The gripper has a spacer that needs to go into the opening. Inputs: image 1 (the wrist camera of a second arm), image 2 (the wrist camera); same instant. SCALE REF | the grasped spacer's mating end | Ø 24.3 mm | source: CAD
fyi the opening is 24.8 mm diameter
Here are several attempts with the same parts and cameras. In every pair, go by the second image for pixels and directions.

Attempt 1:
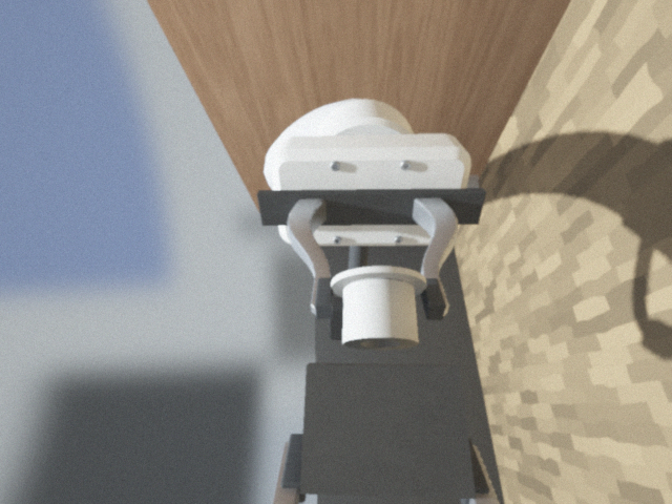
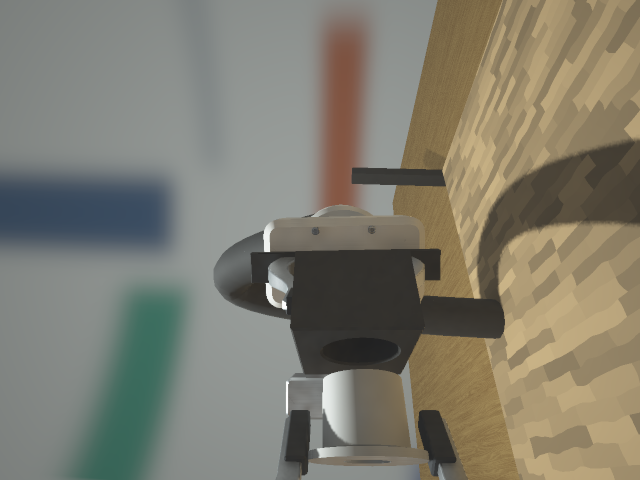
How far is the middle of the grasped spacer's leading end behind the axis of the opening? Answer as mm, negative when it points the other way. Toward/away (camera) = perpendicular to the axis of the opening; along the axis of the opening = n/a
0
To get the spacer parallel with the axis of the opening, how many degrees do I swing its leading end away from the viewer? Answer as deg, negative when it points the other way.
0
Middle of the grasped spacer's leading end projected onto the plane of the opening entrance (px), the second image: (360, 352)

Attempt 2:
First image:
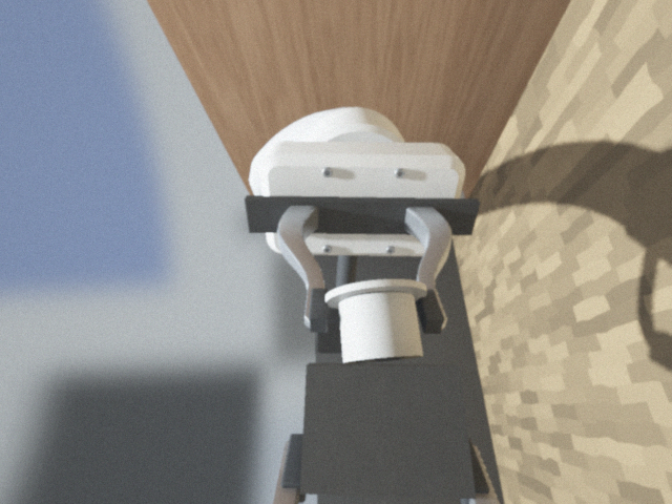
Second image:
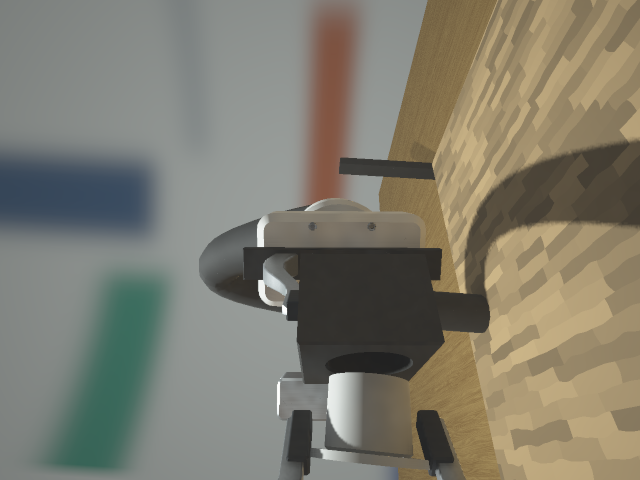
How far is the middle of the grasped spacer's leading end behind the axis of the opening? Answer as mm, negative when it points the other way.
5
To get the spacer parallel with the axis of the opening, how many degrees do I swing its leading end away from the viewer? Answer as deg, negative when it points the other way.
3
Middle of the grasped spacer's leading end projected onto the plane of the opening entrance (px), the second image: (367, 369)

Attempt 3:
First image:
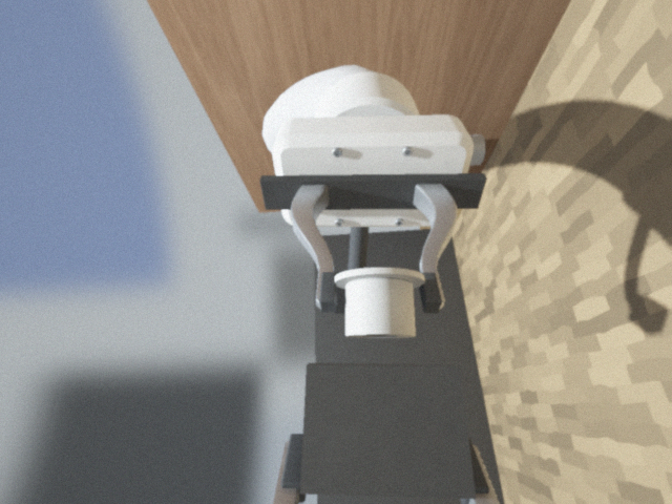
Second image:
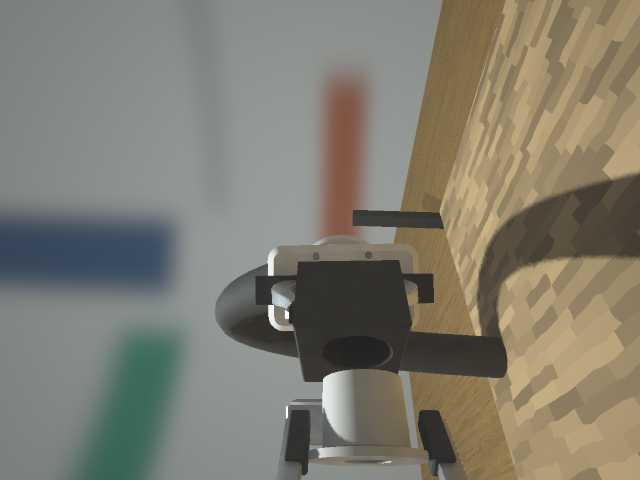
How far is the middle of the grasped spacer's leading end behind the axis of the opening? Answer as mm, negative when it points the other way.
-9
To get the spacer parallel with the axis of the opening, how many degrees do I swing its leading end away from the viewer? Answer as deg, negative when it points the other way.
7
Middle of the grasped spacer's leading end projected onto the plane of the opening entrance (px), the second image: (359, 342)
